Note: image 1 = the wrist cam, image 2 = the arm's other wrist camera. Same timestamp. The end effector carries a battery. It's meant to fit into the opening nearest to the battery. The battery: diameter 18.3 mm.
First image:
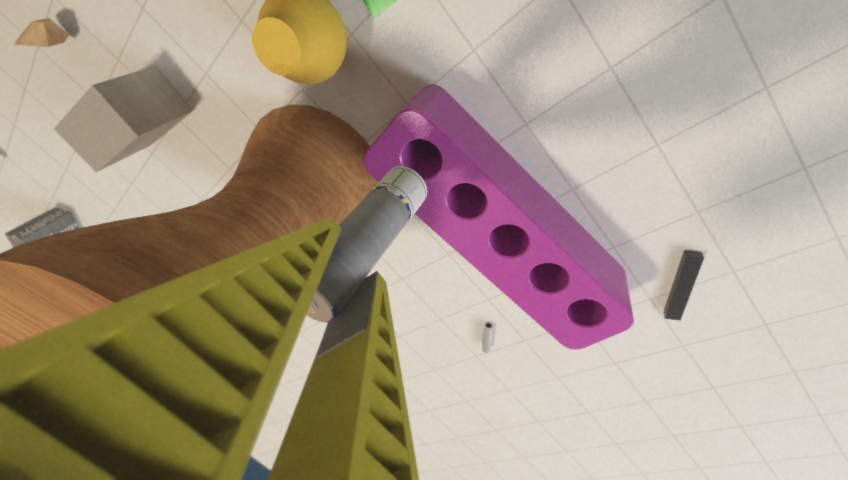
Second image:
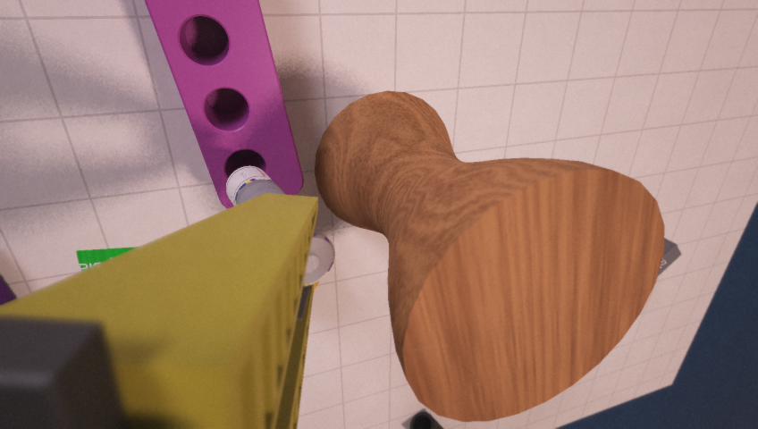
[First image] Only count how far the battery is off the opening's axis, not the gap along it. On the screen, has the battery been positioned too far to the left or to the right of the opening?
It has been positioned too far to the right.

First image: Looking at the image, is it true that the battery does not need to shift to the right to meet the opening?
Yes

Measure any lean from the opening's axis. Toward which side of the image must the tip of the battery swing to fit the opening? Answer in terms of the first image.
Left

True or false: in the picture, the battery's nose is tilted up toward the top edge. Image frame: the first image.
True
